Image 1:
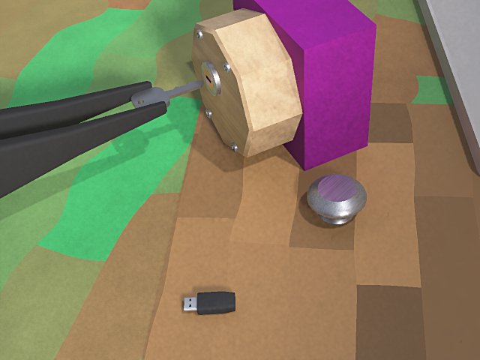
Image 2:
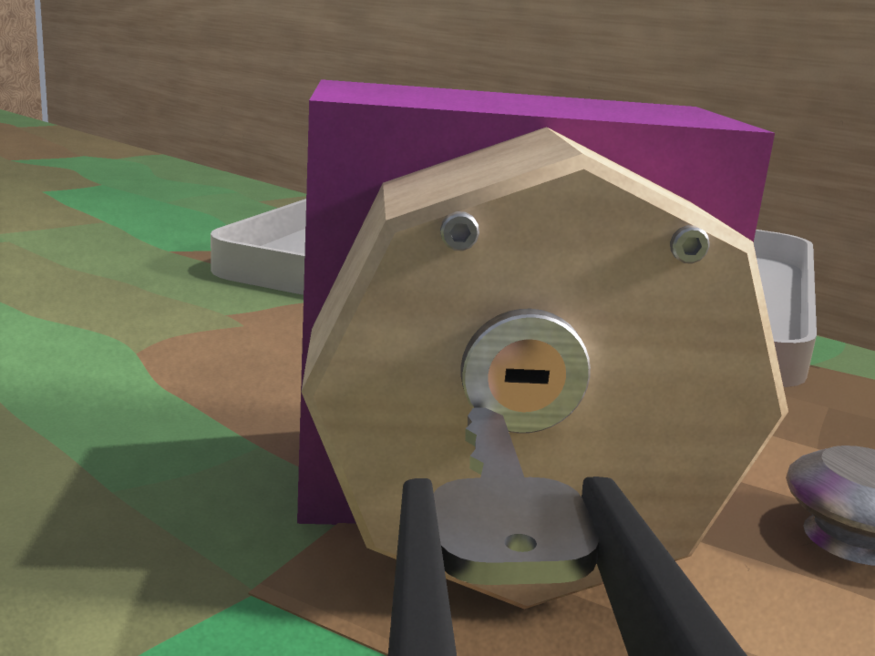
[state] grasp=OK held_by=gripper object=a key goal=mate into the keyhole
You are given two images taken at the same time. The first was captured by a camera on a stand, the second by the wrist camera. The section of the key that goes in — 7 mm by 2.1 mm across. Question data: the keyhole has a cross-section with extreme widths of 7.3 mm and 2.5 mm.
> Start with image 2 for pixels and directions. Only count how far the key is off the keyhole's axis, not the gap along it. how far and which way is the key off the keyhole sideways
9.5 mm left

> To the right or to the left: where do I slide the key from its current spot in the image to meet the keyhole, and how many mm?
To the right, 9.5 mm

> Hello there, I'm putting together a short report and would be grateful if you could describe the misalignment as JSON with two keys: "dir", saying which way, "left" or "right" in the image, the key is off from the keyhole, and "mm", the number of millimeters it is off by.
{"dir": "left", "mm": 9.5}

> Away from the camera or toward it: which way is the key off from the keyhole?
away

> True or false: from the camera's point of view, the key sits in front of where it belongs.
False

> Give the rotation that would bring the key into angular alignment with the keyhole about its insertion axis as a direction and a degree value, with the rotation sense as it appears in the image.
clockwise 3 deg

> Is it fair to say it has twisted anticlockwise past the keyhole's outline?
Yes

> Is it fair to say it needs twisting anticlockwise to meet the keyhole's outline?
No
